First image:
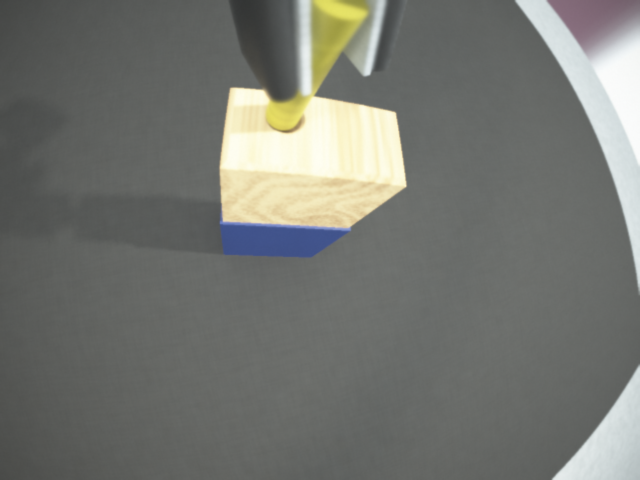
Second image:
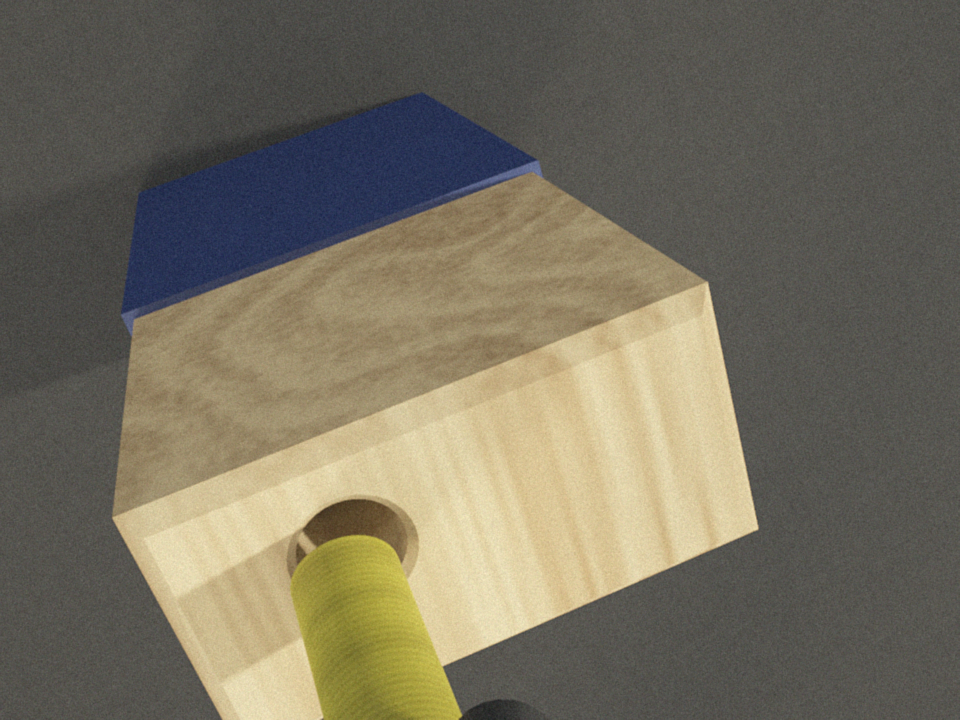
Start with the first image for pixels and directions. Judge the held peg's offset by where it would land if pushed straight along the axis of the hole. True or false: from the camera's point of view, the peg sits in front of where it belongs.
True

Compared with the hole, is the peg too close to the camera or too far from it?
Too close

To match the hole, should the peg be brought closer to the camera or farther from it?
Farther

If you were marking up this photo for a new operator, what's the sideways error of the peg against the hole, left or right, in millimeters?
Left, 1.1 mm

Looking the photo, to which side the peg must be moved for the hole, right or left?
Right

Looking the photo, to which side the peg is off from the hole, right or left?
Left

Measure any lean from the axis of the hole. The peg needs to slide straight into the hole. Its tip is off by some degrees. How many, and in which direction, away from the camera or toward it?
11 degrees, away from the camera.

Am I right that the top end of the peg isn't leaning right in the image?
No

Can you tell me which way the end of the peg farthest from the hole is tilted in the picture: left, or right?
Right
